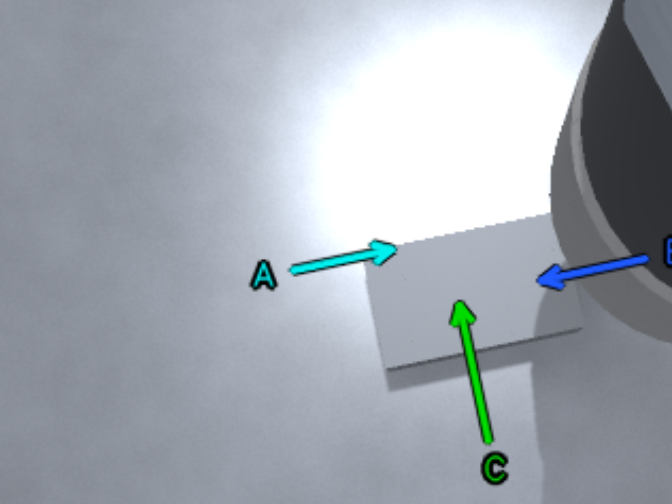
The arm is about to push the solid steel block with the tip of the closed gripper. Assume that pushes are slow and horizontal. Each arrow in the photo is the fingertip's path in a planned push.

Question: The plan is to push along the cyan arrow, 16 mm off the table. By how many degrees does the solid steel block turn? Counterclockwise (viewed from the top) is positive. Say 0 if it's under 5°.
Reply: -8
